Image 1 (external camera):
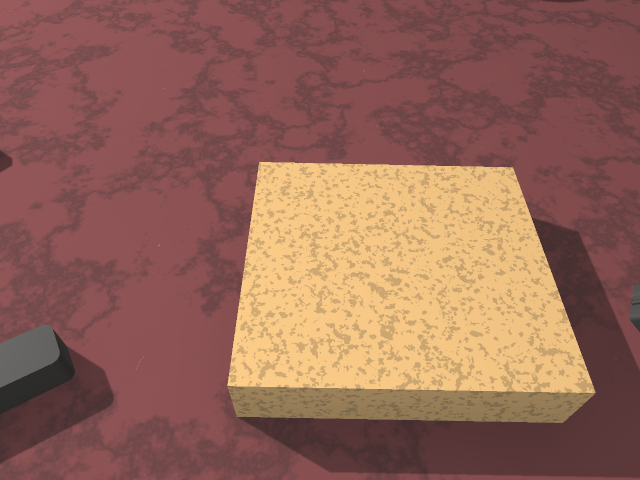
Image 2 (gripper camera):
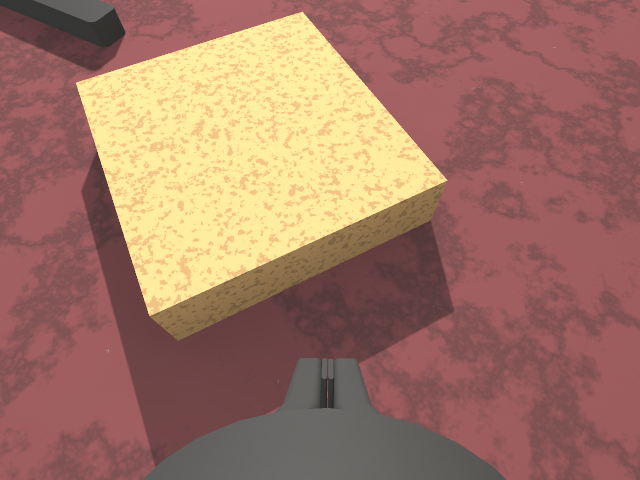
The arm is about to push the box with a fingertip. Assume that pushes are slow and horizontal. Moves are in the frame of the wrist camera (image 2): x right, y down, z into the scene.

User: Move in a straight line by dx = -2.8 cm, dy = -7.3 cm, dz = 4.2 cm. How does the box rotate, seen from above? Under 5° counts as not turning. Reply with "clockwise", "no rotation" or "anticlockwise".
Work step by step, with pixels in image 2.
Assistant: The push goes from (327, 381) to (266, 192).
In image 2, it goes mostly up.
The center of mass is at (250, 150).
The push's line passes through the center of mass.
Pushing up, through the center of mass, slides it with almost no turn.
Answer: no rotation
